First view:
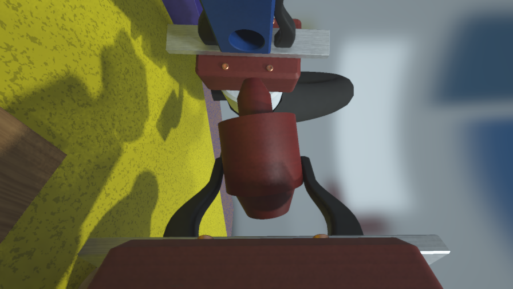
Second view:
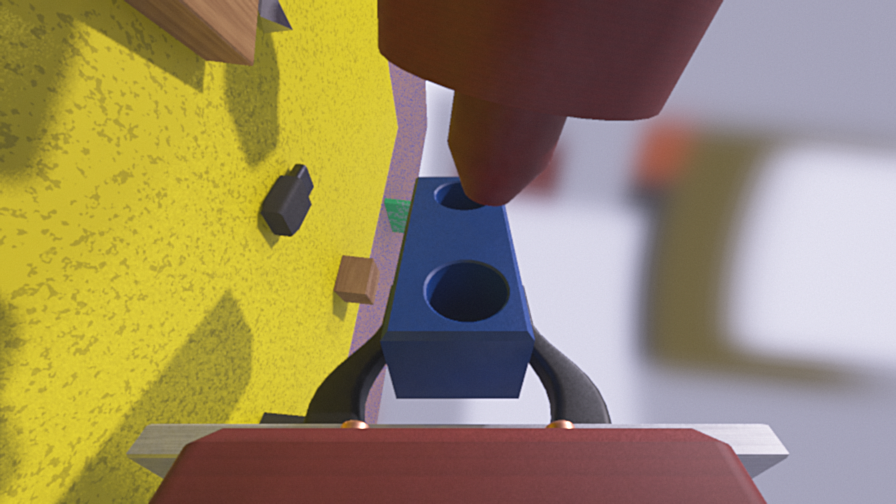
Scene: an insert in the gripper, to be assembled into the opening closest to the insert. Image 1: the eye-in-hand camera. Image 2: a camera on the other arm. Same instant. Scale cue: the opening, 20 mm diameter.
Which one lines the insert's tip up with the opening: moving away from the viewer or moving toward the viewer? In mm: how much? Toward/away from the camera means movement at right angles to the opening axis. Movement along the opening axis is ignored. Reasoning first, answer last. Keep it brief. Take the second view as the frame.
The second view: leading end at (487, 192), opening at (466, 287)
The first view: leading end at (251, 80), opening at (246, 41)
Let g be the gap along the axis, d the offset away from the second view's camera, and s the offset to the right in the second view
s ≈ 3.6 mm
In the second view it looks 19.4 mm out along the axis: 0.69 g + 0.72 d - 0.02 s = 19.4
In the first view it looks 18.7 mm out along the axis: 0.86 g - 0.52 d - 0.01 s = 18.7
Solving: g = 24.1 mm, d = 3.9 mm
Answer: toward, 3.9 mm
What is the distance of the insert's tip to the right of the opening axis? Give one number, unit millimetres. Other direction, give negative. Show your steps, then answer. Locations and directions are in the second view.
Leading end at (487, 192), opening at (466, 287)
Gap along the axis ≈ 24.3 mm
Pushed straight in, it lands at (481, 277)
Its miss has a component of 14.6 px to the right
Scale that way ≈ 4.02 px/mm
Offset = 14.6 / 4.02 = 3.6 mm
Answer: +3.6
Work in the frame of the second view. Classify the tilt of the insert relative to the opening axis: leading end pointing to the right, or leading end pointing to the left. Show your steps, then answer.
Leading end at (487, 192)
30 mm back along its center line: (534, 6)
If it were straight, that would be at (501, 2)
The difference has a component of 34.0 px to the right
At about 7.18 px/mm, that's 34.0 / 7.18 = 4.7 mm
Its rear end leans asin(4.7 / 30) = 9° that way, so its leading end points to the left
Answer: left
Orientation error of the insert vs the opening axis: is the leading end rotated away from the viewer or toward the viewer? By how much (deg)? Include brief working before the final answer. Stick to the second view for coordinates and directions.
If it were straight, the insert would be seen about 61° from end-on
It's seen about 61° from end-on
Its rear end leans 61 - 61 = 0°
Answer: 0°
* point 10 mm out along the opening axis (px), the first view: (246, 58)
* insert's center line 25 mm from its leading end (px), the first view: (257, 125)
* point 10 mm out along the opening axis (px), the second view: (467, 257)
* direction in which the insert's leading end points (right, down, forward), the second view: [-0.16, 0.73, 0.66]
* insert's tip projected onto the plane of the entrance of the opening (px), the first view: (253, 37)
